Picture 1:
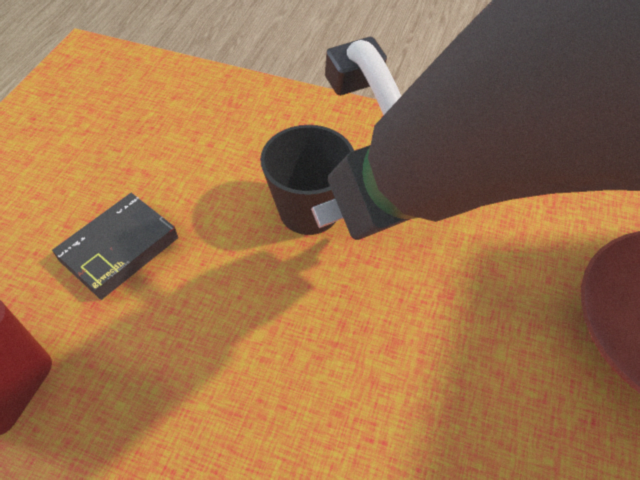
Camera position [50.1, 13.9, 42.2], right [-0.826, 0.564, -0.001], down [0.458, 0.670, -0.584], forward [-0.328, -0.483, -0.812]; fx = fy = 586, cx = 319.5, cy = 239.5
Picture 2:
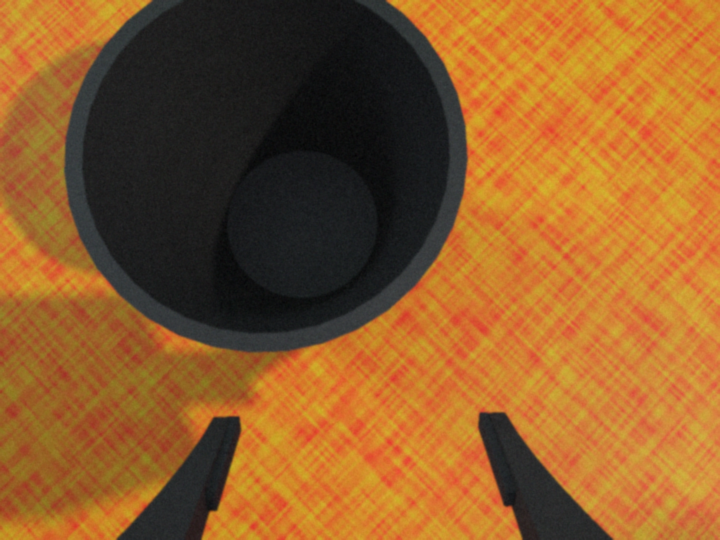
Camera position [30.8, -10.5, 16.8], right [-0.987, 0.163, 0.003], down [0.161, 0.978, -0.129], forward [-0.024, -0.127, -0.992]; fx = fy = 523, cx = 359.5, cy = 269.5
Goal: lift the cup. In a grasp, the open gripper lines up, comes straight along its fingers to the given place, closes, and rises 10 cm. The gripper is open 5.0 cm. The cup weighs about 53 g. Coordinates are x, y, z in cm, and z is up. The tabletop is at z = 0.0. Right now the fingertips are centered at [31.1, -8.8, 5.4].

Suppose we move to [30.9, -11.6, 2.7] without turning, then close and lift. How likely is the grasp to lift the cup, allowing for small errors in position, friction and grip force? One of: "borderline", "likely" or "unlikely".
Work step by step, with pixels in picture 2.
Open fingertips: [257, 301] and [442, 298]
Their height above the table: 2.7 cm
Way in: a finger hits the cup at [245, 321].
Answer: unlikely

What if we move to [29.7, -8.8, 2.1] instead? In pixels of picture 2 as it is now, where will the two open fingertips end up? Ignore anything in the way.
[319, 394] and [500, 391]
